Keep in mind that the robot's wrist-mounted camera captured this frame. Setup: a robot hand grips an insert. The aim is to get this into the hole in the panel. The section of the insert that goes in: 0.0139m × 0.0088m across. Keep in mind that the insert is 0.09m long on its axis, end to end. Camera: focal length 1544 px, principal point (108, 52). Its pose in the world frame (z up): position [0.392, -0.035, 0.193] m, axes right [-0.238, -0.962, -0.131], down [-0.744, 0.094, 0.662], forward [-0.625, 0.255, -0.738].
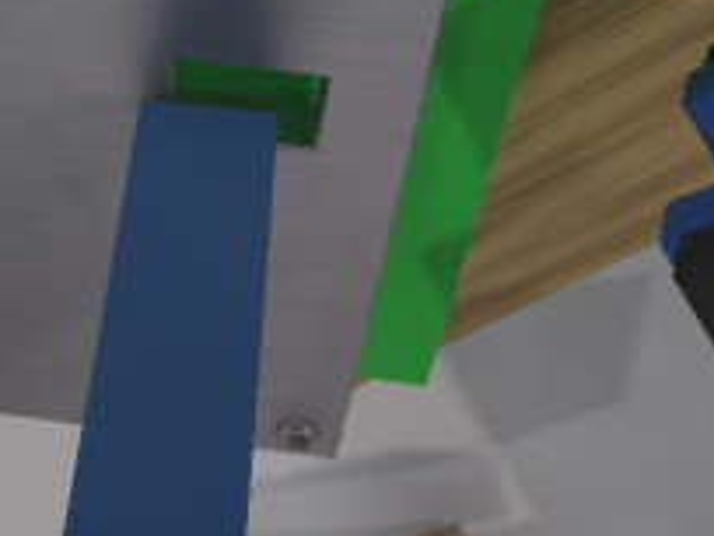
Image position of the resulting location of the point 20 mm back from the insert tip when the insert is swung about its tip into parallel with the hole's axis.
(189, 286)
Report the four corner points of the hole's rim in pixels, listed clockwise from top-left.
(172, 61), (326, 79), (312, 151), (165, 133)
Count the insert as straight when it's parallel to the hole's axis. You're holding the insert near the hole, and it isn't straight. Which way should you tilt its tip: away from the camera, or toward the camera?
toward
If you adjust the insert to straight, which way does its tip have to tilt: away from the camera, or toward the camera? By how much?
Toward the camera, 2 degrees
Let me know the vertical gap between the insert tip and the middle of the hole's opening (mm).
1.1
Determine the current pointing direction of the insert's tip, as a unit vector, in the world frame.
[-0.03, 0.00, -1.00]
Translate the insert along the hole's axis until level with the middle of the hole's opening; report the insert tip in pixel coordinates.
(208, 128)
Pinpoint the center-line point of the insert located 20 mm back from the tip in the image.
(189, 282)
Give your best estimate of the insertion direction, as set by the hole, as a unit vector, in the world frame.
[0.00, 0.00, -1.00]
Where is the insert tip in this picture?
(207, 135)
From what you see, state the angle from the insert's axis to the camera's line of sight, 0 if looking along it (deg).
43
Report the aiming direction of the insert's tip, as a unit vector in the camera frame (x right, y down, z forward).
[0.13, -0.64, 0.76]
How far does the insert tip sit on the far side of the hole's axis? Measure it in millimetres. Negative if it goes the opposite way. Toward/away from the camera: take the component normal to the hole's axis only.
+3.5
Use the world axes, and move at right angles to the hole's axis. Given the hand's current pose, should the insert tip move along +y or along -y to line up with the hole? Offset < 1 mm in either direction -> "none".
-y
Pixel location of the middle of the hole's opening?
(243, 107)
